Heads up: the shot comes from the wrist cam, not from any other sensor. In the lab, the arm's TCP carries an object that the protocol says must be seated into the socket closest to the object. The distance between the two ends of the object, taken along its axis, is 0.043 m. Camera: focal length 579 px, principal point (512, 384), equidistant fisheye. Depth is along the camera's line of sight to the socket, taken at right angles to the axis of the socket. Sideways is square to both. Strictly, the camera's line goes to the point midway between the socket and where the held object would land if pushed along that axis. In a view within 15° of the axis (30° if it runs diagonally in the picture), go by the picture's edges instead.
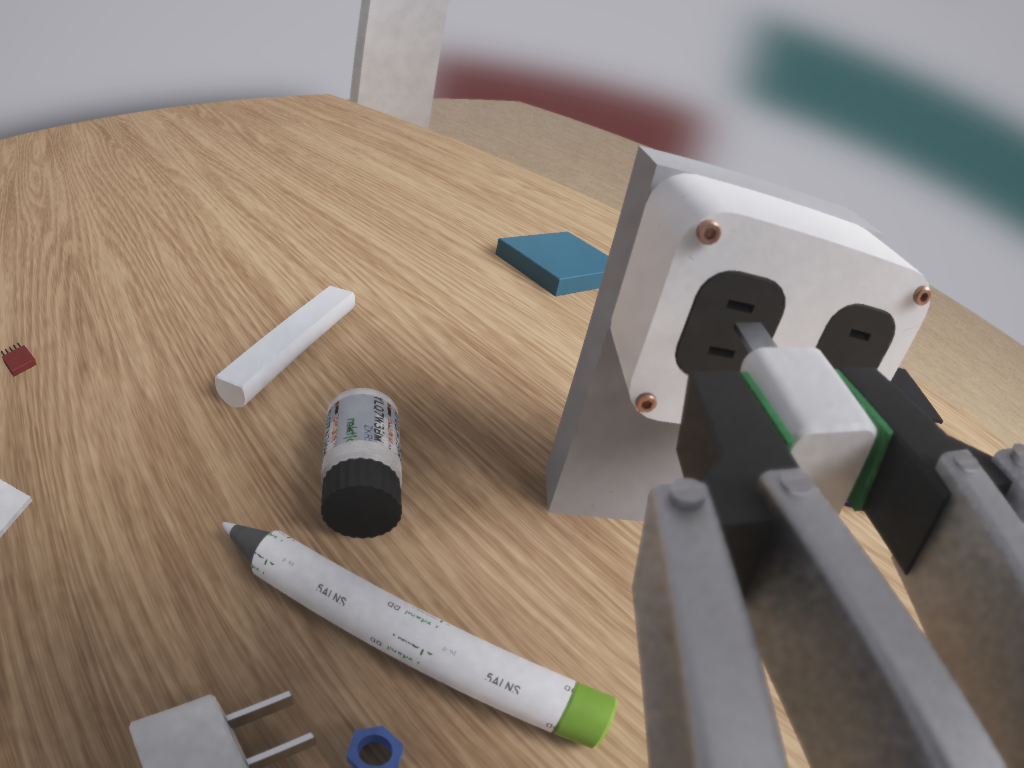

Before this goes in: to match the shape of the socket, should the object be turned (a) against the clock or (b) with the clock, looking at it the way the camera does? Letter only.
b

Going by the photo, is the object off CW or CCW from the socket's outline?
It's off 12° CCW.

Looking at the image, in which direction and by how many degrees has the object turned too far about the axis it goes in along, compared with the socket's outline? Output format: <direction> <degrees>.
counterclockwise 12
